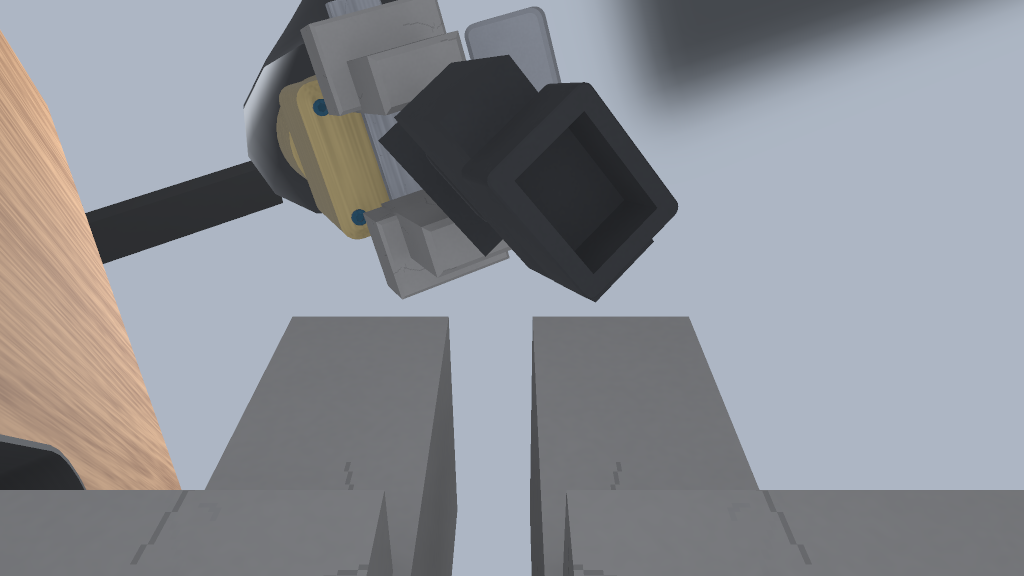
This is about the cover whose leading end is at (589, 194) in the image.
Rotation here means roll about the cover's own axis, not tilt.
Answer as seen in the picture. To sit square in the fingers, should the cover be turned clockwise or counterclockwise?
Clockwise
